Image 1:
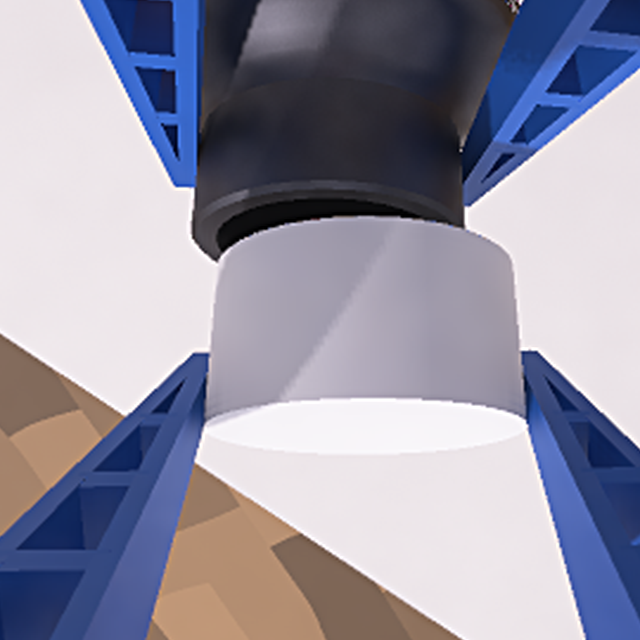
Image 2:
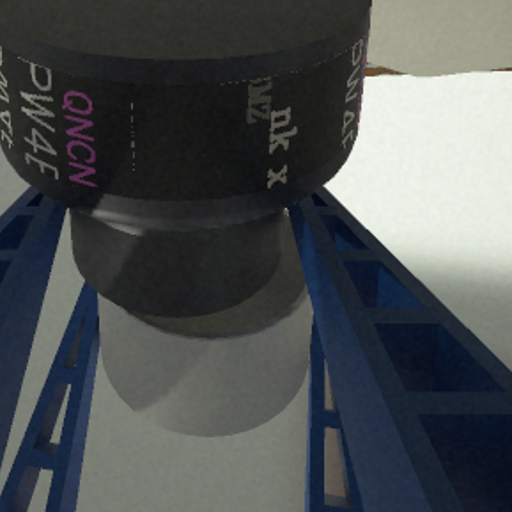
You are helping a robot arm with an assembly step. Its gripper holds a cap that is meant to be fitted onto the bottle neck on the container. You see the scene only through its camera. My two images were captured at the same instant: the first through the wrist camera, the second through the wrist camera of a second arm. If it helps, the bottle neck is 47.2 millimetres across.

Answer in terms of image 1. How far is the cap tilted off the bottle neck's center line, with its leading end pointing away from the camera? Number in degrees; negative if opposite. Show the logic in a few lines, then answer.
Leading end at (365, 273)
20 mm back along its center line: (365, 390)
If it were straight, that would be at (365, 390)
The difference has a component of 0.0 px farther from the camera
At about 1.31 px/mm, that's 0.0 / 1.31 = 0.0 mm
Its back end leans asin(0.0 / 20) = 0° that way
Final answer: 0
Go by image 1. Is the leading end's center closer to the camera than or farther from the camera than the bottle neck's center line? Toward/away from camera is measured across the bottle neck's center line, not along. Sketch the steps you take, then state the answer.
Image 1: leading end at (365, 273), bottle neck at (329, 244)
Image 2: leading end at (205, 247), bottle neck at (177, 237)
Let g be the gap along the axis, d the offset away from image 1's camera, and s the offset to the right in image 1
s ≈ 6.4 mm
In image 1 it looks 4.9 mm out along the axis: 0.93 g + 0.36 d - 0.01 s = 4.9
In image 2 it looks 2.3 mm out along the axis: 0.77 g - 0.63 d + 0.1 s = 2.3
Solving: g = 4.3 mm, d = 2.6 mm
Final answer: Farther
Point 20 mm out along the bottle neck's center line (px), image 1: (326, 360)
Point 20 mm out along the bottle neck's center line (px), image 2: (177, 306)
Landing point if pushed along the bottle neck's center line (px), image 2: (206, 232)
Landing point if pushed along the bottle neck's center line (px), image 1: (365, 249)
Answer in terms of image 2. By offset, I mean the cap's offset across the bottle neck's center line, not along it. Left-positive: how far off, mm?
-6.6 mm
